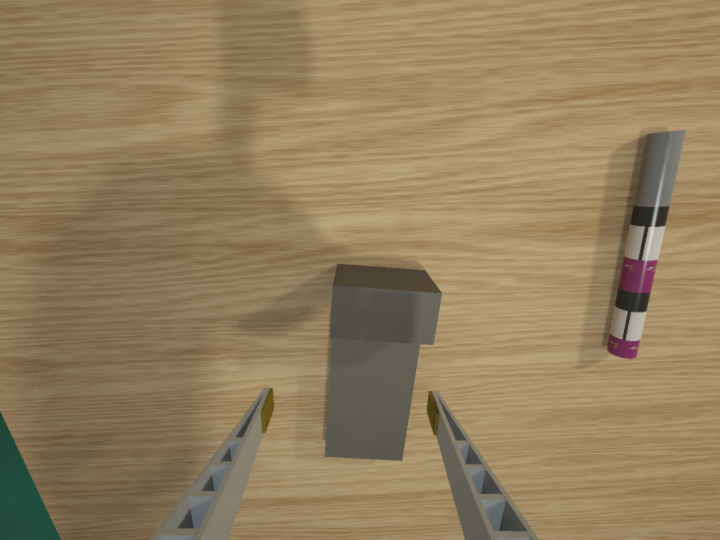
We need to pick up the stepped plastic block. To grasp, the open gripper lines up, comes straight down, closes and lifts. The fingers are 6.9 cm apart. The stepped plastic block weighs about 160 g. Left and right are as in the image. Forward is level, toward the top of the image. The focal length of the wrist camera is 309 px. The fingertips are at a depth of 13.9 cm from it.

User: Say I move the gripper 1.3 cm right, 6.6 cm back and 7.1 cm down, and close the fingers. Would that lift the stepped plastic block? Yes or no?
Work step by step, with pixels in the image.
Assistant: Open fingertips: [323, 406] and [417, 407]
Their height above the table: 0.7 cm
Way in: clear.
The fingers overlap it by 0.8 cm from their tips.
Width at the pads: 5.7 cm
Once gripped, the pads press on it head-on.
Weight: about 160 g
Center of mass: [374, 354], 4.9 cm horizontally from the middle of where it's gripped
The pads can hold that.
Answer: Yes

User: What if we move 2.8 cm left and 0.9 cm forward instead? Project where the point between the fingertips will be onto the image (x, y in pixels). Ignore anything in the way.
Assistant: [287, 382]

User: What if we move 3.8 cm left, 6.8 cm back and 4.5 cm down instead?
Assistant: [294, 437]

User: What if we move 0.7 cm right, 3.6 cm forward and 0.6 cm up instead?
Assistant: [368, 334]

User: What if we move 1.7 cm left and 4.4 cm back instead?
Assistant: [317, 474]

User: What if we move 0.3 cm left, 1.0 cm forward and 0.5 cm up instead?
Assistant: [344, 387]

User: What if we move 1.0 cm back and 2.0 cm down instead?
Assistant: [351, 388]
